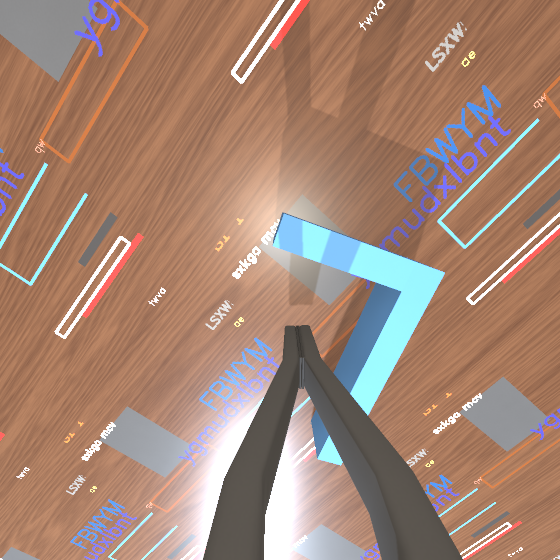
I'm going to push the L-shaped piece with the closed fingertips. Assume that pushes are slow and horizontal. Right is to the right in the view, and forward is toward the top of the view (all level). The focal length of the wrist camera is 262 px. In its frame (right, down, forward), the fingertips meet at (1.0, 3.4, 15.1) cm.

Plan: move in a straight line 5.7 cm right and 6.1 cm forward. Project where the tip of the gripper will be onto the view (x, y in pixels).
(409, 232)

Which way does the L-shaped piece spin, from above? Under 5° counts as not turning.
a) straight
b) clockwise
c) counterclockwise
b

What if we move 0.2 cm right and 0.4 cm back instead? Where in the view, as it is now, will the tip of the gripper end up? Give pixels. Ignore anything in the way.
(300, 345)
